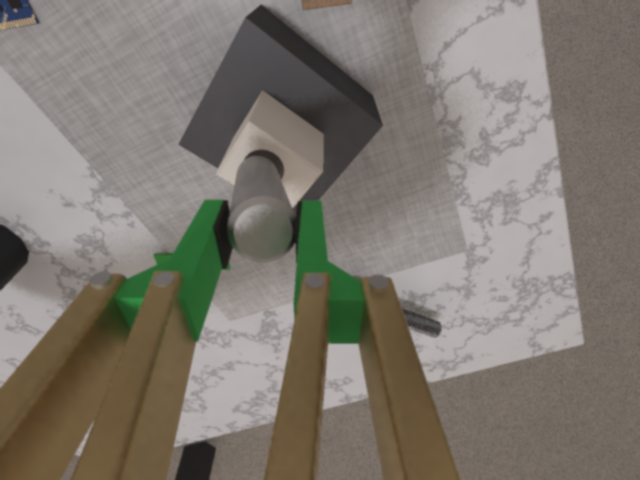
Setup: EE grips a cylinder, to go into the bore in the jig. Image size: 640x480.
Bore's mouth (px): [263, 169]
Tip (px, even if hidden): [257, 176]
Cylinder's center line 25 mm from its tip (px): [258, 186]
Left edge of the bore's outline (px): [242, 162]
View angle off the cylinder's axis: 11 deg
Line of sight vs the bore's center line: 29 deg
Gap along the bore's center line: 3.2 mm
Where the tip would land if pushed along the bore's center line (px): [258, 173]
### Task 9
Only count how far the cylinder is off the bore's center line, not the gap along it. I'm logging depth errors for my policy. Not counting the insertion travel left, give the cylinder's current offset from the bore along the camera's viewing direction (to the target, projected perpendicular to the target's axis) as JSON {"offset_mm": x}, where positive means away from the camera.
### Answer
{"offset_mm": 3.3}
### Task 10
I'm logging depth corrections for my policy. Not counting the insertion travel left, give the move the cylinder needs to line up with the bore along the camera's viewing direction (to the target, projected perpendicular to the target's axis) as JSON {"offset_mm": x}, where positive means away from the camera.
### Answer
{"offset_mm": -3.3}
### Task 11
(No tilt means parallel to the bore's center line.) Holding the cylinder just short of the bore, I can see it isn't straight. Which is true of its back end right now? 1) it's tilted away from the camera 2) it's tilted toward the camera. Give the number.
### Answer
2
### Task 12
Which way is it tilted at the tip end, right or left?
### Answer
left
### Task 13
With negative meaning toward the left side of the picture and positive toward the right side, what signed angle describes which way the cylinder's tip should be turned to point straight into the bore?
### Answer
+4°
